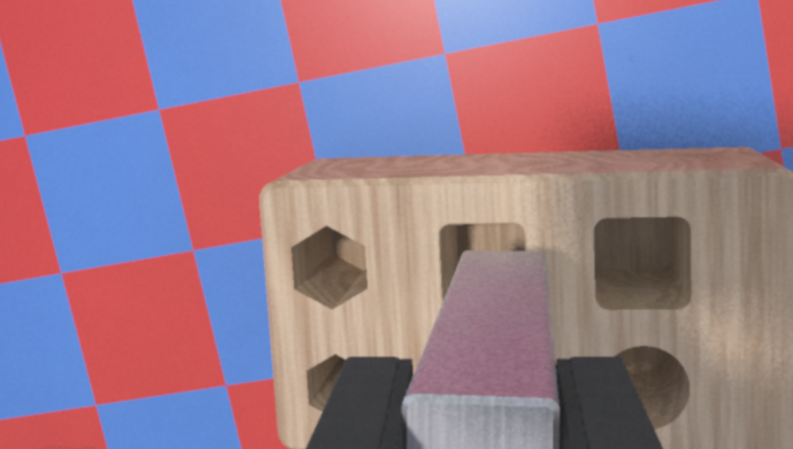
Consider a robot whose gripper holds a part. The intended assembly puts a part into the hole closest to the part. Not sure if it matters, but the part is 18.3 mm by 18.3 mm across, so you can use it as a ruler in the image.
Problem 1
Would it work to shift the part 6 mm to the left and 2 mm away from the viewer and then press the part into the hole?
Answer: Not yet. Tilt the part's back end 4 deg away from the viewer, pivoting on its tip. Twist it 3 deg anticlockwise, as seen from its back end. Then make that move, and guide it straight in.
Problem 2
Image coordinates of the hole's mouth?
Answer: [483, 265]
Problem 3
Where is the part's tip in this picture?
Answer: [503, 291]
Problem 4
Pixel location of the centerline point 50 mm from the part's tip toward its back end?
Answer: [491, 381]
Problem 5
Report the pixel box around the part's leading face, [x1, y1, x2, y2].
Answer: [464, 252, 542, 330]
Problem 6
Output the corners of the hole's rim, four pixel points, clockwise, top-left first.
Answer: [438, 224], [524, 223], [527, 306], [442, 307]
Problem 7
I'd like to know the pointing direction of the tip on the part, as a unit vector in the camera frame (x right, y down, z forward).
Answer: [0.06, -0.07, 1.00]
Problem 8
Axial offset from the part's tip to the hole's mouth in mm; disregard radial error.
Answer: 19 mm
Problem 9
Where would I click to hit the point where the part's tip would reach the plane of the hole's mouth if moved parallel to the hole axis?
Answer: [508, 265]
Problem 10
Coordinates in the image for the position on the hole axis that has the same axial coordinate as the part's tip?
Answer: [475, 292]
